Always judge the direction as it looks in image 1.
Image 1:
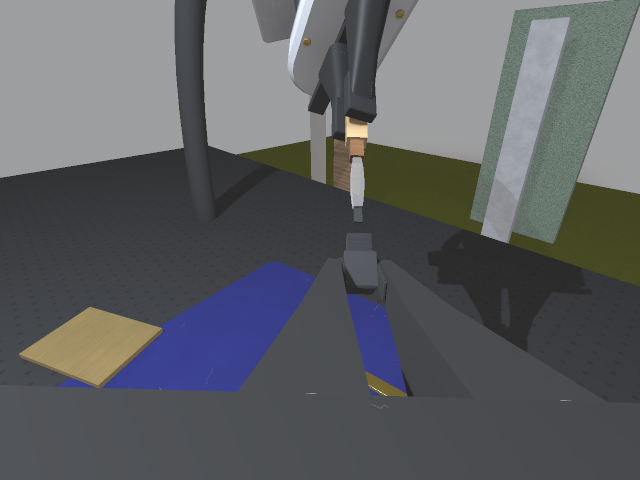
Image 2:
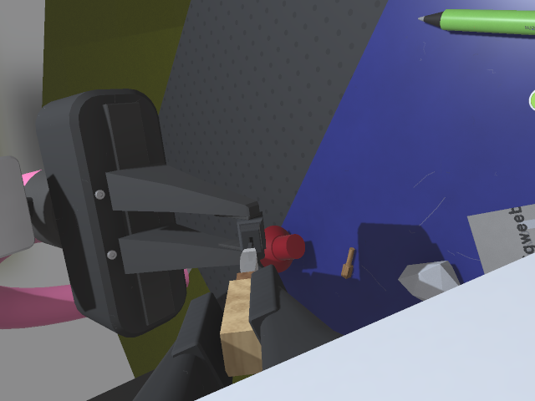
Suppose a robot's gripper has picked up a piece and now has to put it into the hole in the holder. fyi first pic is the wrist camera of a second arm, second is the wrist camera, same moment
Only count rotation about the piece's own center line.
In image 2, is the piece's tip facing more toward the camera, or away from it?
Away
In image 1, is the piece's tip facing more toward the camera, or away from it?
Toward
